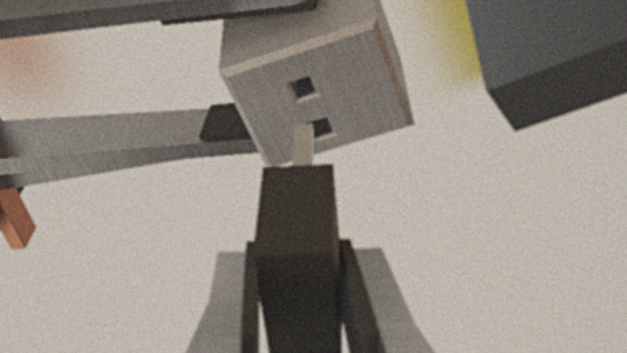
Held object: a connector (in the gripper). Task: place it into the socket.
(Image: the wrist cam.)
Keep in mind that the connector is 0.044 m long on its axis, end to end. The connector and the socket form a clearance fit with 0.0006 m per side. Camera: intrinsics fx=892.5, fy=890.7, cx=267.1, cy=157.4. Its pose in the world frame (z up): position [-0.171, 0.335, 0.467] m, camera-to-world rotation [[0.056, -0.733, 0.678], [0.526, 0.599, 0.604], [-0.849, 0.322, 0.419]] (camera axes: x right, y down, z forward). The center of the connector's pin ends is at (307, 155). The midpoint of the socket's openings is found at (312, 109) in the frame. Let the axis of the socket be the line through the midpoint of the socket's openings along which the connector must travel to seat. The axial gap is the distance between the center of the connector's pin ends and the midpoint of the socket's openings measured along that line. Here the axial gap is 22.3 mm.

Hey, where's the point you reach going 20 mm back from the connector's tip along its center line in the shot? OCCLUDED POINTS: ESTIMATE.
(303, 216)
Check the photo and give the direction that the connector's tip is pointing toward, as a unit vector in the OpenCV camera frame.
[0.07, -0.59, 0.80]
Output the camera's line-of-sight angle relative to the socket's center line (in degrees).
34.1
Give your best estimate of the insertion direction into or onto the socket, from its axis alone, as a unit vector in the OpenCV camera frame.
[0.01, -0.60, 0.80]
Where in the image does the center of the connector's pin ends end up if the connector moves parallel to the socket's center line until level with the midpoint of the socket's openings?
(304, 96)
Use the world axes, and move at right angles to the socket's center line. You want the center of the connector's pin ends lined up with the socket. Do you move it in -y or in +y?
+y
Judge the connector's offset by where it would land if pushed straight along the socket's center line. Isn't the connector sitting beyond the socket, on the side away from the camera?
No
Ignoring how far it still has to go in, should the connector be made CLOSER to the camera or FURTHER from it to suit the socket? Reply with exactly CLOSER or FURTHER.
FURTHER
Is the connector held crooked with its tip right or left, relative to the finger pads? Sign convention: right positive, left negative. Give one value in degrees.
4.6
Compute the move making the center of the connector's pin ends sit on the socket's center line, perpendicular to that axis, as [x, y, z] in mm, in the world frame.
[-0.5, 4.1, 0.2]
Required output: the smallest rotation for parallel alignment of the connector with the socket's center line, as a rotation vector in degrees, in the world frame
[1, -2, -2]
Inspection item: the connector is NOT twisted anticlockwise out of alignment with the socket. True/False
True
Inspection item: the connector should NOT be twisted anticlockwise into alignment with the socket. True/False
False
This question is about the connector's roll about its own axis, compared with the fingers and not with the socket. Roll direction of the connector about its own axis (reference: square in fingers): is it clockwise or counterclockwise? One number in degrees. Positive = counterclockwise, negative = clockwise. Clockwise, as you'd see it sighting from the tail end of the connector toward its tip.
5.2
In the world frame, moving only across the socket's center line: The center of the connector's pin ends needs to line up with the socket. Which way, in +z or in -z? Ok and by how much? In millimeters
0 mm
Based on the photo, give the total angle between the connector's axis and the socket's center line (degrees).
3.4
